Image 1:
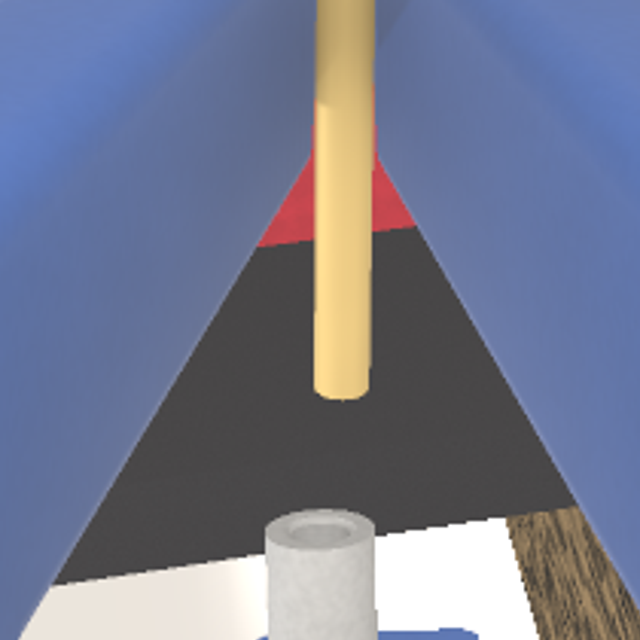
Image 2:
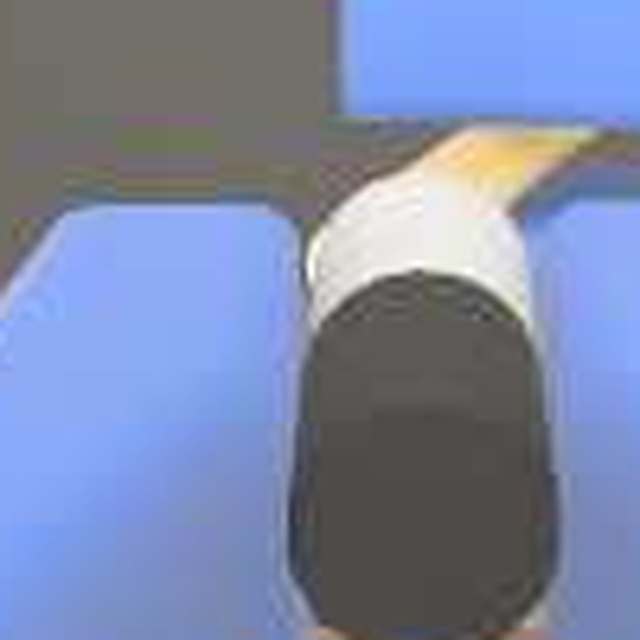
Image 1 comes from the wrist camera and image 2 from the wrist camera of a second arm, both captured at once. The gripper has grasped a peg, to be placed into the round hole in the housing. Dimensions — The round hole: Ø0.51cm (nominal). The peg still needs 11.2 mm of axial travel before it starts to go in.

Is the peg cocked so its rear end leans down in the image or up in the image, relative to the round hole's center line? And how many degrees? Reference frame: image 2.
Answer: 2° down

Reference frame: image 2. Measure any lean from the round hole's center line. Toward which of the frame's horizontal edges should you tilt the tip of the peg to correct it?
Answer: Toward the bottom edge

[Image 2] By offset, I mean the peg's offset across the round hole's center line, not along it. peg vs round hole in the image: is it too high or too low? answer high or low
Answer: low

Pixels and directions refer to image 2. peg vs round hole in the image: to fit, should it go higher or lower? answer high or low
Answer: high

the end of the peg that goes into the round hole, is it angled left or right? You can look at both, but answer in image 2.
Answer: left

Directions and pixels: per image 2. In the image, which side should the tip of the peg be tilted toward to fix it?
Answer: Right
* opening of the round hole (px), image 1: [319, 529]
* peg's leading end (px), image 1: [341, 385]
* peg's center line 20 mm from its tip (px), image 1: [343, 165]
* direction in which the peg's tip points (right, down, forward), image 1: [-0.01, 0.95, 0.32]
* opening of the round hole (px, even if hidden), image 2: [420, 279]
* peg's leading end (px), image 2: [356, 267]
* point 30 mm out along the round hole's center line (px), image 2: [418, 139]
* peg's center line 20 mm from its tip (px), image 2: [452, 193]
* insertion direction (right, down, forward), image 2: [0.03, 0.31, -0.95]
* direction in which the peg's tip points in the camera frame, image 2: [-0.20, 0.27, -0.94]
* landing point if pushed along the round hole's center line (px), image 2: [352, 328]
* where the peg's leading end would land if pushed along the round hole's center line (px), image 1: [345, 515]

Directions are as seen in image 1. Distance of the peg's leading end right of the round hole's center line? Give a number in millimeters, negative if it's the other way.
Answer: +2.2

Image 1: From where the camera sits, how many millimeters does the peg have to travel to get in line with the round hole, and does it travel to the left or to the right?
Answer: 2.2 mm, to the left
